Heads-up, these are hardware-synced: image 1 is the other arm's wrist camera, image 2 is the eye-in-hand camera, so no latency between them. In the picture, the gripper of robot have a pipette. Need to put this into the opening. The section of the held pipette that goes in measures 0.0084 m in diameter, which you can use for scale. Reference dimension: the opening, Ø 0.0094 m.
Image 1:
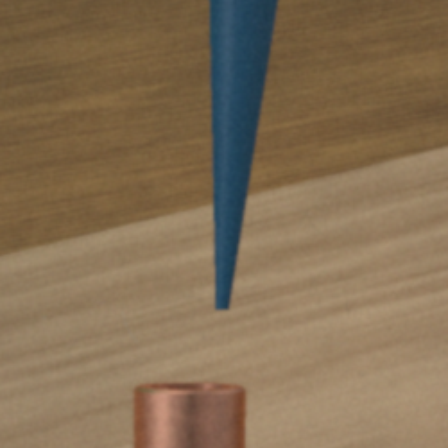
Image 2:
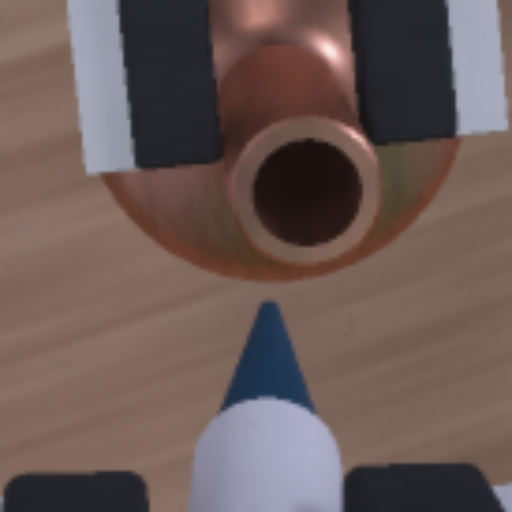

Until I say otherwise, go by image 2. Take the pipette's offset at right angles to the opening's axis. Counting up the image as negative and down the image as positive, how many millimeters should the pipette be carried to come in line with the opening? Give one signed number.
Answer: -7.9 mm
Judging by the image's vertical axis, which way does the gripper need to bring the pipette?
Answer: Up
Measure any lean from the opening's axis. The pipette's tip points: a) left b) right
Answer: b
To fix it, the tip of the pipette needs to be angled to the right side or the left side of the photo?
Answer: It needs to be angled to the left side.
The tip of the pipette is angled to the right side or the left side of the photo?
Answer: It is angled to the right side.
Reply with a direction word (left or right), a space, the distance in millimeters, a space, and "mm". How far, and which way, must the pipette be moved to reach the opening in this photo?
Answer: right 3.6 mm
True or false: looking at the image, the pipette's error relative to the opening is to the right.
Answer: False
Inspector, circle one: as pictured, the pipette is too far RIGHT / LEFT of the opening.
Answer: Left
